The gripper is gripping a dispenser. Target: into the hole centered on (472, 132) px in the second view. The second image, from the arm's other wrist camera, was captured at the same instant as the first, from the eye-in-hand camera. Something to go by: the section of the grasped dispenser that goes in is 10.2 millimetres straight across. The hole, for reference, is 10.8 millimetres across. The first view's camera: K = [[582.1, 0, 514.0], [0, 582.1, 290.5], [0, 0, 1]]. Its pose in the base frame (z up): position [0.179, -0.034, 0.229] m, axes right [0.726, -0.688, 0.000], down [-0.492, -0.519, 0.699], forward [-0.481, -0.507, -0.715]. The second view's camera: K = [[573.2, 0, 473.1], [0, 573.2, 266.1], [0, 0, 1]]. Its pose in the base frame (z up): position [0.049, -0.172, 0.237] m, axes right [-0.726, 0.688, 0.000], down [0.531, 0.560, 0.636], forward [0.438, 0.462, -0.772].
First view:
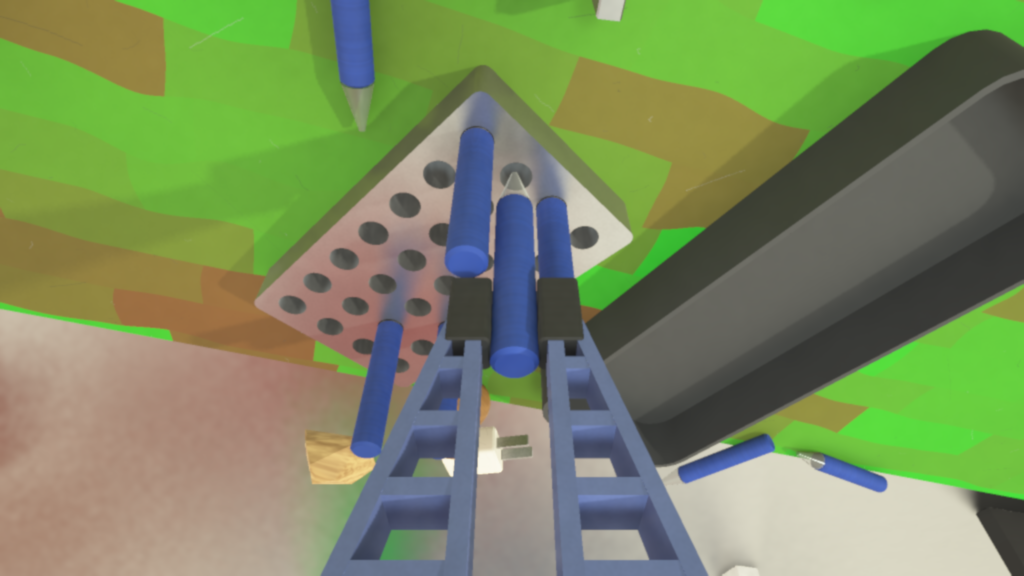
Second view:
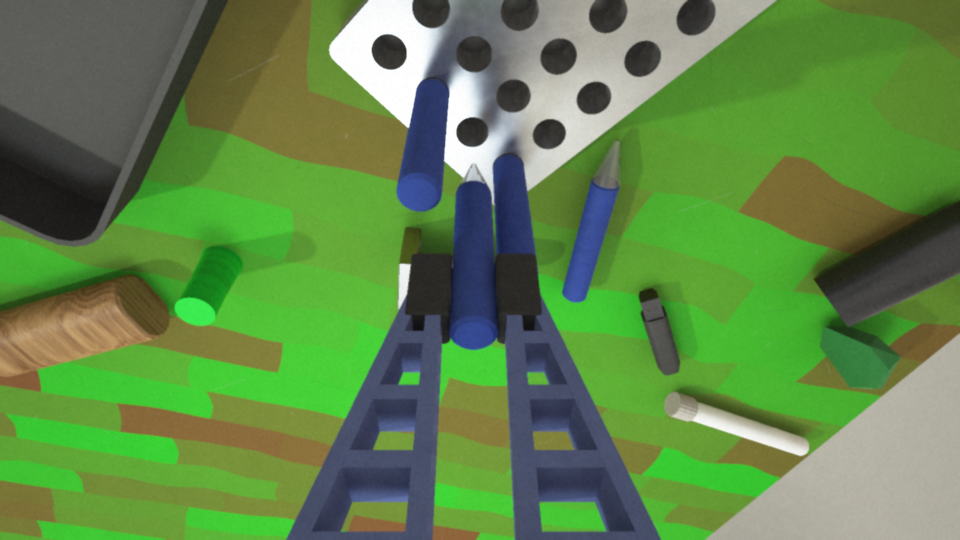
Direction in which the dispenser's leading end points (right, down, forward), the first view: [0.00, -0.70, 0.72]
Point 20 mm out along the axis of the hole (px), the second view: (471,163)
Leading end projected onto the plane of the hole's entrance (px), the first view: (514,158)

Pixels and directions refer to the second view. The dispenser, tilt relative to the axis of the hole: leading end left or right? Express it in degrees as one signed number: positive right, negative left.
0
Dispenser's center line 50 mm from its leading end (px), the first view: (514,288)
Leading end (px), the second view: (473,165)
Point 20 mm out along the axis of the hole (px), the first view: (516,213)
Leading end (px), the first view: (514,174)
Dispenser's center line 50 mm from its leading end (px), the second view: (473,266)
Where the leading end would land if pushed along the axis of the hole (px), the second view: (473,151)
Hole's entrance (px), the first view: (515,176)

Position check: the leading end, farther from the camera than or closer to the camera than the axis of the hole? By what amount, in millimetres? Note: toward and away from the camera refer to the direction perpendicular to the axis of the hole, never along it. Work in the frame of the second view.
Farther, 6.9 mm

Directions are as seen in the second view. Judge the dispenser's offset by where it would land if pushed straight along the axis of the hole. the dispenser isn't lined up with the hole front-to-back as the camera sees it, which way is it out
back, away from the camera
